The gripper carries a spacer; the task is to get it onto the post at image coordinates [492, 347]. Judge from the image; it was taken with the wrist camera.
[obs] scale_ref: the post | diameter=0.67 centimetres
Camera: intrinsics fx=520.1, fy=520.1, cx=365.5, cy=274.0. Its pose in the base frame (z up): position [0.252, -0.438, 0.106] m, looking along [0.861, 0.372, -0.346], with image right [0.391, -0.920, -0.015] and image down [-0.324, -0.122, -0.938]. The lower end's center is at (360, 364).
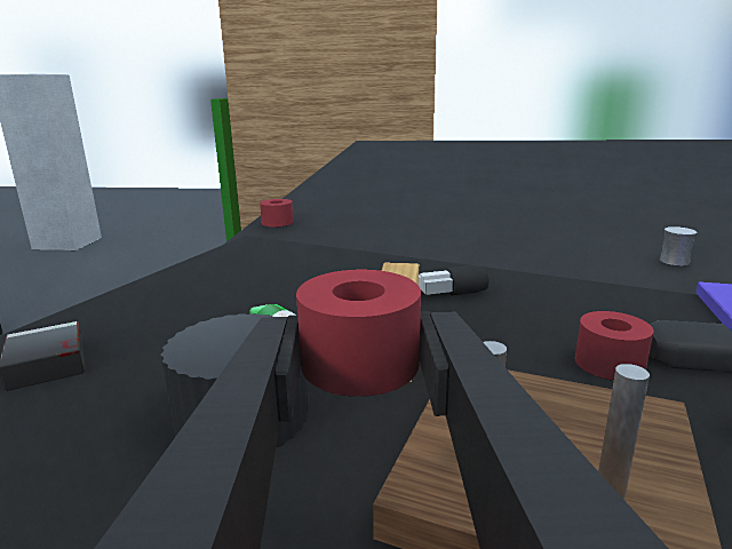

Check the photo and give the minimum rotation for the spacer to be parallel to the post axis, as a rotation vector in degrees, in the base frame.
[0, 0, 0]
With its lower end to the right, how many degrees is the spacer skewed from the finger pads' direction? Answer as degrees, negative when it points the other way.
0
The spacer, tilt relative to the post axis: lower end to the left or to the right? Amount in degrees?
0°
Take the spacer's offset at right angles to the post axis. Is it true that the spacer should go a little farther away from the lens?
Yes
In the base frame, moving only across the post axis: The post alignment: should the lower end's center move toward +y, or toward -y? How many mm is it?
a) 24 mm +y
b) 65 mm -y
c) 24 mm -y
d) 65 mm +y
c
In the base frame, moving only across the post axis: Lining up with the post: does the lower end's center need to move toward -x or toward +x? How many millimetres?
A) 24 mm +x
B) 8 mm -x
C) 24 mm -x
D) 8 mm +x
A
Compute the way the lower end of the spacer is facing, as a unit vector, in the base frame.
[0.00, 0.00, -1.00]
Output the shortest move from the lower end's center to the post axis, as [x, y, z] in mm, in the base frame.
[24.2, -24.3, 0.0]
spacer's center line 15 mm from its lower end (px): (358, 300)
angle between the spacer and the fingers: 90°
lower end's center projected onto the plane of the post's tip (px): (360, 377)
